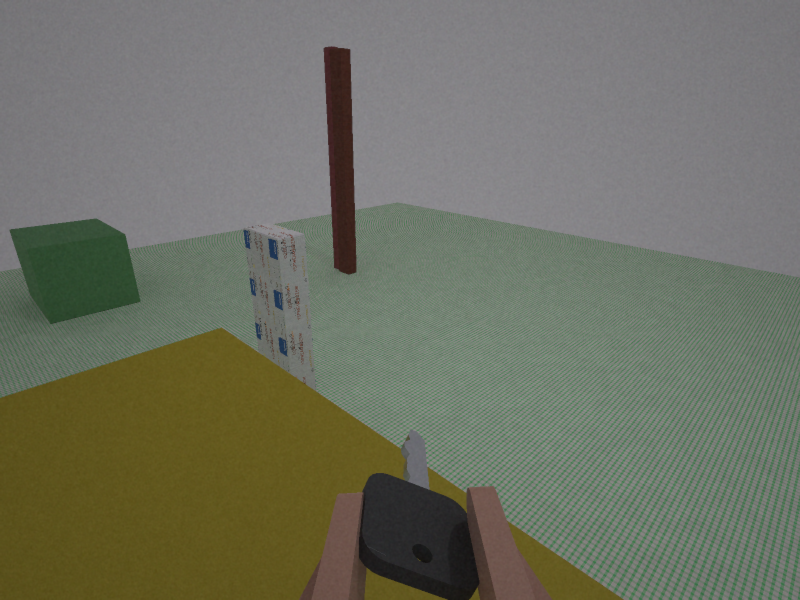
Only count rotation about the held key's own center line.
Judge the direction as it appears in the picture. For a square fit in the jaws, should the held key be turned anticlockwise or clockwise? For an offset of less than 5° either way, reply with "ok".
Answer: Anticlockwise
